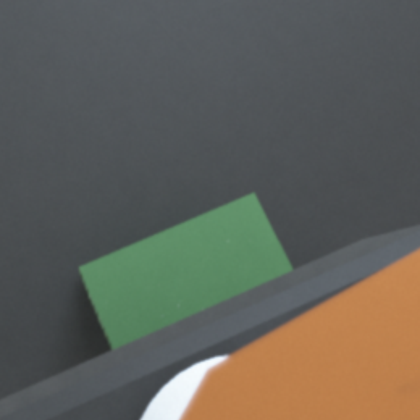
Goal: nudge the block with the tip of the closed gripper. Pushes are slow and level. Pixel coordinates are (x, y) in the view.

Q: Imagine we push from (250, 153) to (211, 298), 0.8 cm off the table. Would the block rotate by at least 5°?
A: Yes

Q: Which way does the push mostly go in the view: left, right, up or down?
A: down
